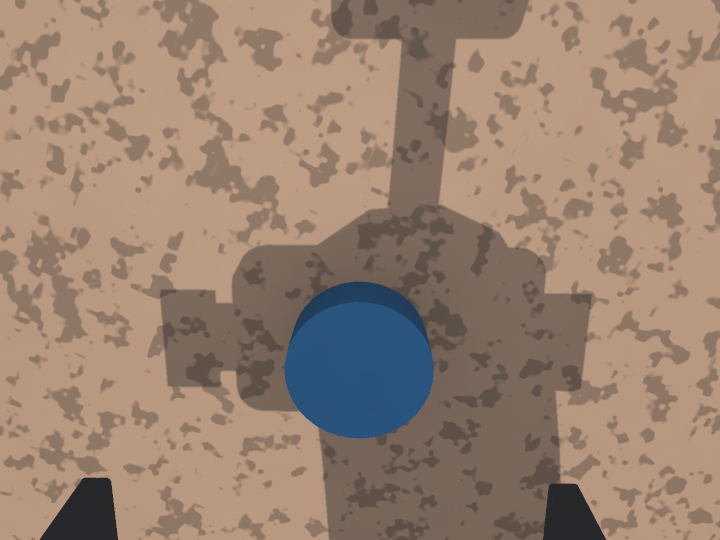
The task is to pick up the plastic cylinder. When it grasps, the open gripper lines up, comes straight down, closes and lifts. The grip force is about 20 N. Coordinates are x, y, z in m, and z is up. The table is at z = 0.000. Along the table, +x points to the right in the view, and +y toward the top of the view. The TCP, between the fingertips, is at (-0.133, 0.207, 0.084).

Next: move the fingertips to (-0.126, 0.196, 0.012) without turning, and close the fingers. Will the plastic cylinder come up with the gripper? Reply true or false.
true
